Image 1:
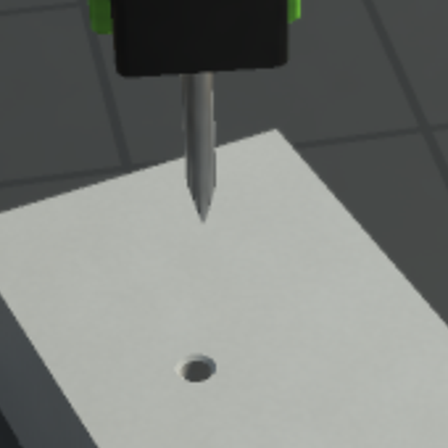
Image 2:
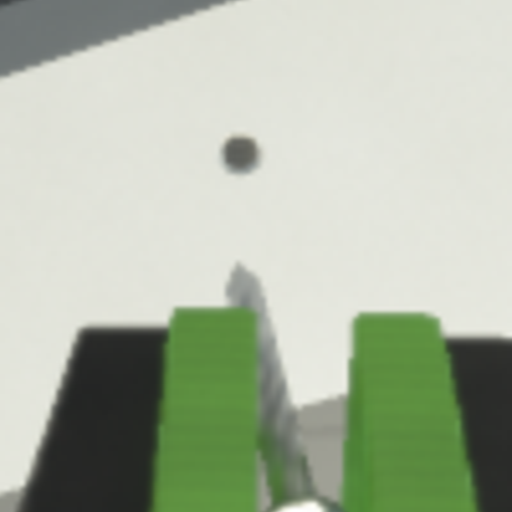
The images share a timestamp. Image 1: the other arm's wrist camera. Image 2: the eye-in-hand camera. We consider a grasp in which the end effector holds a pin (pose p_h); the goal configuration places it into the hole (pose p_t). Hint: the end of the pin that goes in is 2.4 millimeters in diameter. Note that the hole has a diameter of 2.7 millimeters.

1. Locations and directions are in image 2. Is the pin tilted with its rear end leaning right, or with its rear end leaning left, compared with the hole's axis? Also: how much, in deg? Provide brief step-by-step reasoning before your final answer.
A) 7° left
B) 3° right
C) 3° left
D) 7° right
Tip at [237, 263]
20 mm back along its center line: [275, 423]
If it were straight, that would be at [234, 423]
The difference has a component of 41.4 px right
At about 17.86 px/mm, that's 41.4 / 17.86 = 2.3 mm
Its rear end leans asin(2.3 / 20) = 7° that way, so its tip points left
Answer: D
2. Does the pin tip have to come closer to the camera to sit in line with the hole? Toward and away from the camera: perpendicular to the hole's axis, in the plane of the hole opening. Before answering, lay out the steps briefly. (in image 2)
Image 2: tip at [237, 263], hole at [239, 153]
Image 1: tip at [203, 221], hole at [196, 368]
Let g be the gap along the axis, d the offset away from image 2's camera, and s the offset to the right in image 2
s ≈ 0.0 mm
In image 2 it looks 7.2 mm out along the axis: 0.39 g + 0.92 d = 7.2
In image 1 it looks 11.7 mm out along the axis: 0.74 g + 0.04 d + 0.67 s = 11.7
Solving: g = 15.7 mm, d = 1.2 mm
Answer: yes
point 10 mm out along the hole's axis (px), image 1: [192, 278]
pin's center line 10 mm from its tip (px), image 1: [198, 110]
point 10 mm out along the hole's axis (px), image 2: [238, 211]
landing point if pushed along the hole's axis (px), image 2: [240, 167]
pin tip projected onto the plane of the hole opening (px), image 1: [209, 366]
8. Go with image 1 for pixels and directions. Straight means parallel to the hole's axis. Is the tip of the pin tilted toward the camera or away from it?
toward
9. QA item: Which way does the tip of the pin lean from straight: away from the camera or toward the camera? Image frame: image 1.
The tip leans 7° toward the camera.
